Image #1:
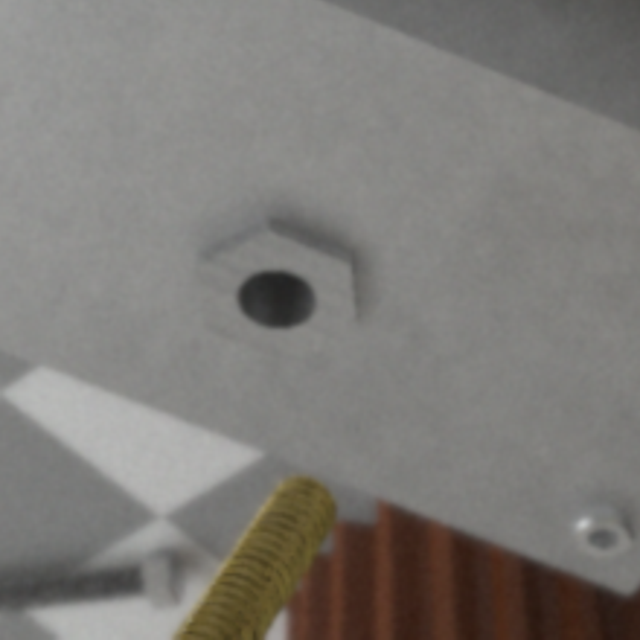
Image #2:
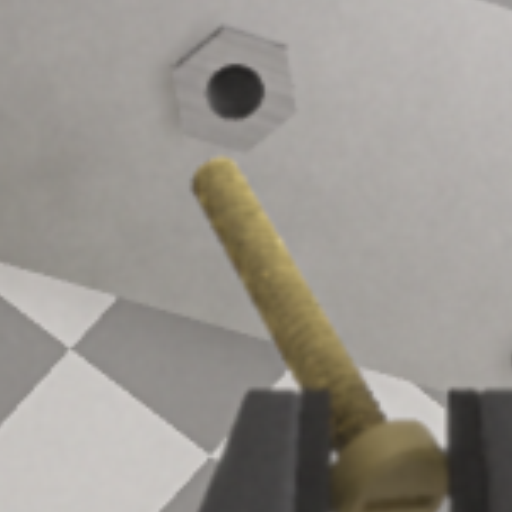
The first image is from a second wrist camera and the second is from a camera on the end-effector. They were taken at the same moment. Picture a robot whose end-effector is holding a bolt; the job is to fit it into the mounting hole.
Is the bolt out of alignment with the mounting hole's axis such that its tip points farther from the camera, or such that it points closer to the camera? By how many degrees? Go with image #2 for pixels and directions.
closer, 19 deg

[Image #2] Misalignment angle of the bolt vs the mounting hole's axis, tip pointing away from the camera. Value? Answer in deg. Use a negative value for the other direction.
-19

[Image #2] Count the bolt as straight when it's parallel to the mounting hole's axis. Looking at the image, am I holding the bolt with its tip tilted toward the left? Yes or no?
Yes

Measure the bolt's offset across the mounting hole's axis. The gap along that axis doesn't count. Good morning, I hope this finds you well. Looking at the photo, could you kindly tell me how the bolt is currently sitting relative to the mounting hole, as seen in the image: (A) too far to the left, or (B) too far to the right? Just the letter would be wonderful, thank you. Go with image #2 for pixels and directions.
A

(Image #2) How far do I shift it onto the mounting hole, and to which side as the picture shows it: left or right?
2.5 mm to the right
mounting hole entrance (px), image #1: (276, 299)
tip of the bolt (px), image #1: (307, 504)
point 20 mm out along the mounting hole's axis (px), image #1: (261, 538)
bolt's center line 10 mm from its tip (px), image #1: (247, 594)
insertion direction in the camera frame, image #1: [0.14, -0.52, 0.84]
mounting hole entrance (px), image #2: (235, 92)
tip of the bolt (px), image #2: (213, 176)
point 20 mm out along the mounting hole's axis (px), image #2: (248, 182)
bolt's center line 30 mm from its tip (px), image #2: (388, 485)
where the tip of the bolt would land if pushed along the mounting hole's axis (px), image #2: (207, 98)
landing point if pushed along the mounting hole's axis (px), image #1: (314, 298)

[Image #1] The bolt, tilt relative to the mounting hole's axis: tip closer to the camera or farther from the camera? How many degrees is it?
farther, 18 deg

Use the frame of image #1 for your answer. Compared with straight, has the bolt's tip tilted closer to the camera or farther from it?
Farther from the camera.

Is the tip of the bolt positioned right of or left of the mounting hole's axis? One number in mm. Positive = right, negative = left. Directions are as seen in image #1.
2.5

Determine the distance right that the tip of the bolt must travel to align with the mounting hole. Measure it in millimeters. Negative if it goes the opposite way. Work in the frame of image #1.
-2.5
